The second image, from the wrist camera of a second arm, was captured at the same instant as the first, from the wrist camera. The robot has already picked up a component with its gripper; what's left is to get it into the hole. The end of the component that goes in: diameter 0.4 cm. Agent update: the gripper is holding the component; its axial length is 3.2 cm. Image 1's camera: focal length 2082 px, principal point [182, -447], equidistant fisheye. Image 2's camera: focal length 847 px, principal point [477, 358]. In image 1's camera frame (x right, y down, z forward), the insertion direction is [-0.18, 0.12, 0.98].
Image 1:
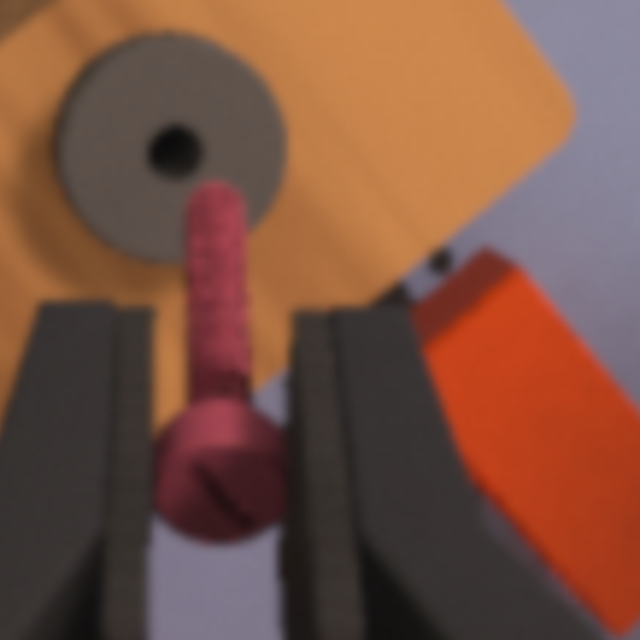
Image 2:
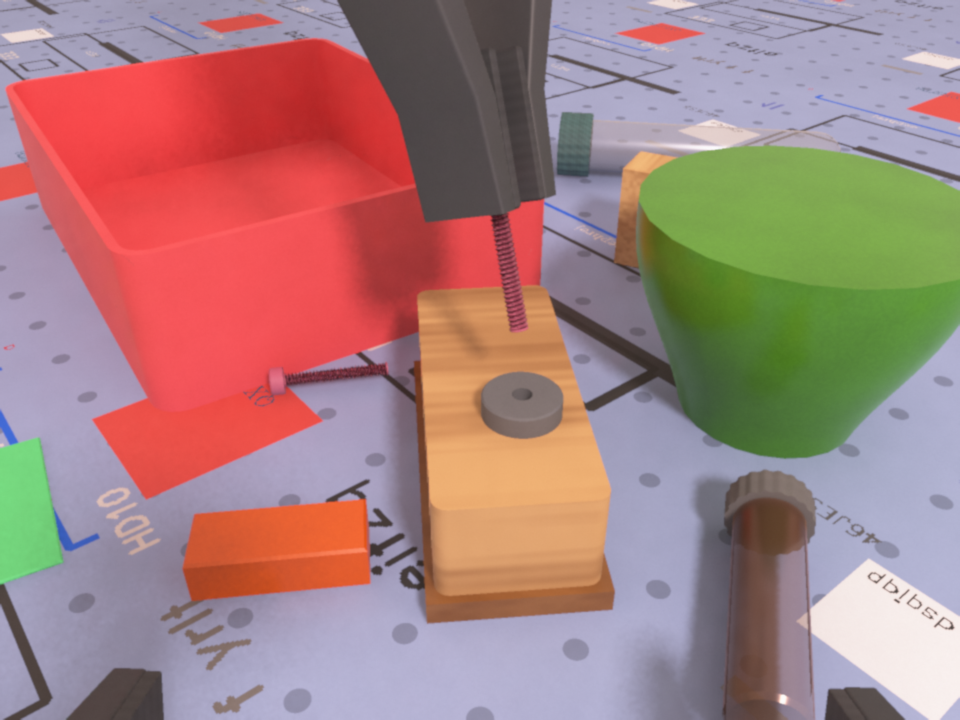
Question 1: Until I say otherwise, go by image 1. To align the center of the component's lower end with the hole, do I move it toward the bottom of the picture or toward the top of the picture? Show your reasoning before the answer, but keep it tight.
Tip at [214, 206], hole at [175, 152]
Gap along the axis ≈ 15.4 mm
Pushed straight in, it lands at [174, 168]
Its miss has a component of 15.8 px toward the bottom of the picture
Scale that way ≈ 13.25 px/mm
Offset = 15.8 / 13.25 = 1.2 mm
=> Up
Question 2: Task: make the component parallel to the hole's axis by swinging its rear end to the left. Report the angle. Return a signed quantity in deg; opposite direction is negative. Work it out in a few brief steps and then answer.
Tip at [214, 206]
30 mm back along its center line: [220, 472]
If it were straight, that would be at [325, 309]
The difference has a component of 95.3 px to the left
At about 18.5 px/mm, that's 95.3 / 18.5 = 5.2 mm
Its rear end leans asin(5.2 / 30) = 10° that way, so its tip points to the right
=> -10
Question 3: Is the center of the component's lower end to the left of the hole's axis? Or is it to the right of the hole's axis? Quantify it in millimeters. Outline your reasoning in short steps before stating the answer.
Tip at [214, 206], hole at [175, 152]
Gap along the axis ≈ 15.4 mm
Pushed straight in, it lands at [174, 168]
Its miss has a component of 0.8 px to the left
Scale that way ≈ 13.43 px/mm
Offset = 0.8 / 13.43 = 0.1 mm
=> Left, 0.1 mm
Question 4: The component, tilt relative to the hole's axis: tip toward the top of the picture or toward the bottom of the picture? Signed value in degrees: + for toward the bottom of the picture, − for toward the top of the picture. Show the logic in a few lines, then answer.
Tip at [214, 206]
30 mm back along its center line: [220, 472]
If it were straight, that would be at [325, 309]
The difference has a component of 167.6 px toward the bottom of the picture
At about 17.71 px/mm, that's 167.6 / 17.71 = 9.5 mm
Its rear end leans asin(9.5 / 30) = 18° that way, so its tip points toward the top of the picture
=> -18
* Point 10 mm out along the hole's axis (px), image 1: [200, 175]
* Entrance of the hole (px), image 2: [522, 394]
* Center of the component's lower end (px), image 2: [519, 329]
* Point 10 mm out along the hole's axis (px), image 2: [523, 354]
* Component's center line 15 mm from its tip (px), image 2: [506, 255]
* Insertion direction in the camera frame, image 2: [0.00, 0.83, 0.56]
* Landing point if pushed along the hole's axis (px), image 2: [517, 392]
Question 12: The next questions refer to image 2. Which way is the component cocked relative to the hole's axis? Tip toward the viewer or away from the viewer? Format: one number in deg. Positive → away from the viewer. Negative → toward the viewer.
-18
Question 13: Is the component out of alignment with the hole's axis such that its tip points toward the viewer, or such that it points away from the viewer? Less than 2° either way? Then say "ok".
Toward
